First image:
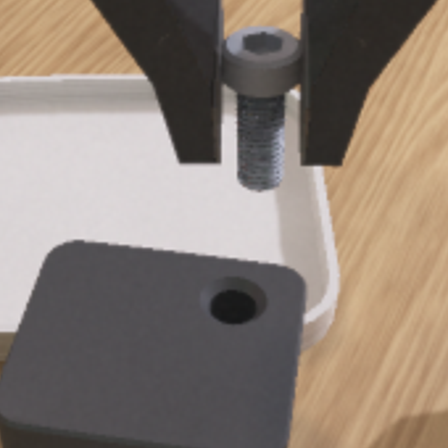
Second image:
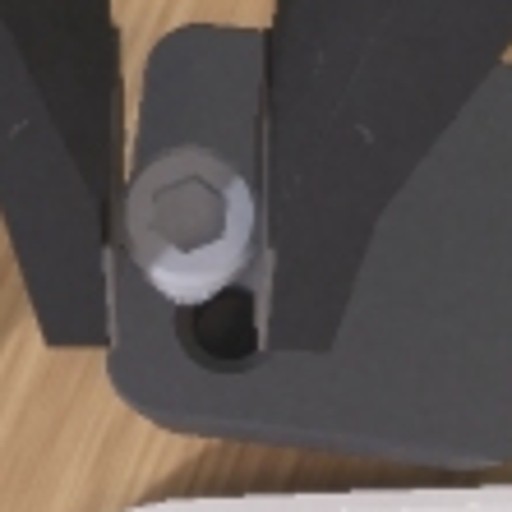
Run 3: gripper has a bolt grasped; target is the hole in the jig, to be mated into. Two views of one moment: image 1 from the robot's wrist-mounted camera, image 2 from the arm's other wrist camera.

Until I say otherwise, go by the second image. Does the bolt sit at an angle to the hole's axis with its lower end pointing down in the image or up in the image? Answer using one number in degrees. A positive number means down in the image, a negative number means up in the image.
+1.0
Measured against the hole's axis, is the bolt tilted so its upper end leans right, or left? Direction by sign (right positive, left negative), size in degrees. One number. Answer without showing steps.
+3.4
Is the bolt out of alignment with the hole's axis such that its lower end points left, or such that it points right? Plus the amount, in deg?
left, 3.4°
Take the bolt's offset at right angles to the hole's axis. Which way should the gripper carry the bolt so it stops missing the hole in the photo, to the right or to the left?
It should carry it to the right.
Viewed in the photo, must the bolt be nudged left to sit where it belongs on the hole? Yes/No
No
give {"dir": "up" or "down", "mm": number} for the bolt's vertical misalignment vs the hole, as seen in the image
{"dir": "up", "mm": 1.7}
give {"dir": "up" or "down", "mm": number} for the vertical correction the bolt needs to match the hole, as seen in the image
{"dir": "down", "mm": 1.7}
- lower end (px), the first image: (260, 178)
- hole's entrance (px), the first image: (233, 300)
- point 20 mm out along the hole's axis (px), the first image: (239, 223)
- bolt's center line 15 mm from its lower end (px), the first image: (261, 107)
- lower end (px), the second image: (189, 266)
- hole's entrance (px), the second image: (229, 319)
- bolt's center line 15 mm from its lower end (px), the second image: (189, 239)
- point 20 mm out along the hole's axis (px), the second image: (223, 297)
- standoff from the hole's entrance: 0.0320 m
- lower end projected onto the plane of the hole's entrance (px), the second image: (204, 306)
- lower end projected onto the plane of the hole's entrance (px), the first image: (248, 307)
